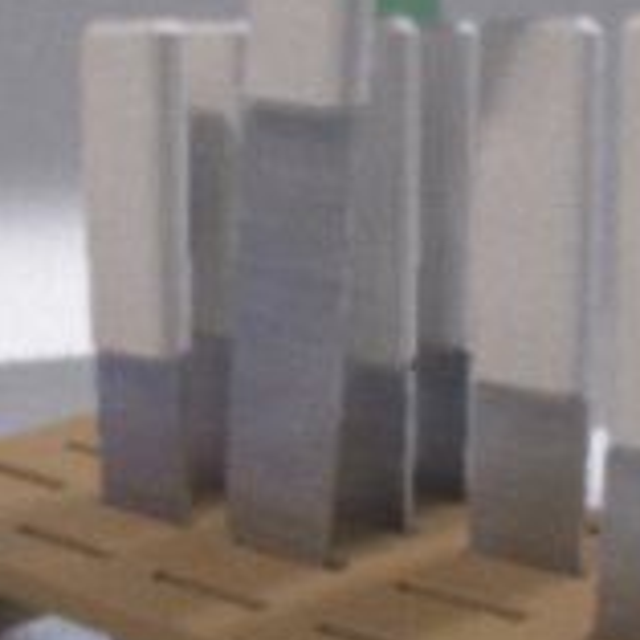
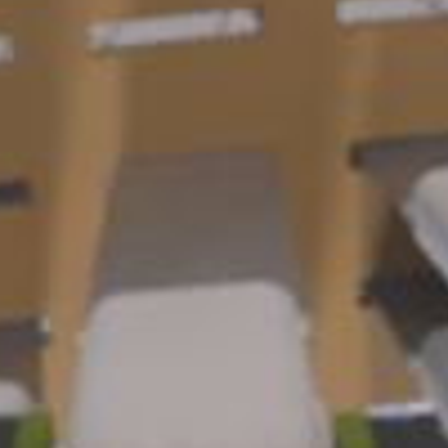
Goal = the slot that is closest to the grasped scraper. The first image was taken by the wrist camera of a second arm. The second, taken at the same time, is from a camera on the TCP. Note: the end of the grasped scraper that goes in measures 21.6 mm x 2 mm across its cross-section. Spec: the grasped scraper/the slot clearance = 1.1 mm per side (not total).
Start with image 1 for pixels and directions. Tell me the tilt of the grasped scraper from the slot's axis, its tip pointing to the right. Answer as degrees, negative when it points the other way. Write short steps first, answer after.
Tip at (274, 551)
50 mm back along its center line: (292, 264)
If it were straight, that would be at (271, 260)
The difference has a component of 21.0 px to the right
At about 6.23 px/mm, that's 21.0 / 6.23 = 3.4 mm
Its back end leans asin(3.4 / 50) = 4° that way, so its tip points to the left
Answer: -4
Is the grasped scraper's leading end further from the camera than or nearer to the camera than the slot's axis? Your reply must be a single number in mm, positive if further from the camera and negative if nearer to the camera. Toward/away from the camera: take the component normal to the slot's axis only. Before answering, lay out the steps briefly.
Image 1: tip at (274, 551), slot at (288, 552)
Image 2: tip at (193, 154), slot at (191, 175)
Let g be the gap along the axis, d the offset away from image 1's camera, and s the offset to the right in image 1
s ≈ -2.5 mm
In image 1 it looks 0.2 mm out along the axis: 0.93 g + 0.36 d = 0.2
In image 2 it looks -2.6 mm out along the axis: 0.25 g + 0.88 d + 0.41 s = -2.6
Solving: g = 1.0 mm, d = -2.1 mm
Answer: -2.1
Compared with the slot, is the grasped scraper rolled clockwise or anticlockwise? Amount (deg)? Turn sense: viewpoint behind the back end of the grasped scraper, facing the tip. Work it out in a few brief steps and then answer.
Across its tip, its midline runs from (228, 532) to (322, 570)
Matched to the slot, that would run from (228, 533) to (322, 569)
So it's rolled about 0°
Answer: 0°
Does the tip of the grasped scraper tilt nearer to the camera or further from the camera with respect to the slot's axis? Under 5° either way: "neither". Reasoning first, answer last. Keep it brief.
If it were straight, the grasped scraper would be seen about 69° from end-on
It's seen about 66° from end-on
Its back end leans 69 - 66 = 3° nearer to the camera, so its tip points further from the camera
Answer: neither
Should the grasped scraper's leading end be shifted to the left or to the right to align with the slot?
right
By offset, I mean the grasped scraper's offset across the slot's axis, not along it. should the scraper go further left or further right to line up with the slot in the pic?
further right
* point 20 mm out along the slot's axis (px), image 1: (288, 441)
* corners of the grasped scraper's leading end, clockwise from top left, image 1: (226, 533), (230, 532), (324, 569), (320, 570)
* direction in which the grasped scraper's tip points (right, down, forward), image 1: [-0.07, 0.96, 0.26]
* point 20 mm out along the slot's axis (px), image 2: (204, 211)
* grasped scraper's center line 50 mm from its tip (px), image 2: (193, 258)
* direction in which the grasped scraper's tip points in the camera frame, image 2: [0.00, -0.44, 0.90]
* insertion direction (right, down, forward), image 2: [-0.09, -0.43, 0.90]
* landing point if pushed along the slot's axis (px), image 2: (193, 152)
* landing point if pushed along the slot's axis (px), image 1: (274, 556)
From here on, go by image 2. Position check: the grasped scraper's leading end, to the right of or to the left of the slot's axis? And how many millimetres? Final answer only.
right, 0.3 mm
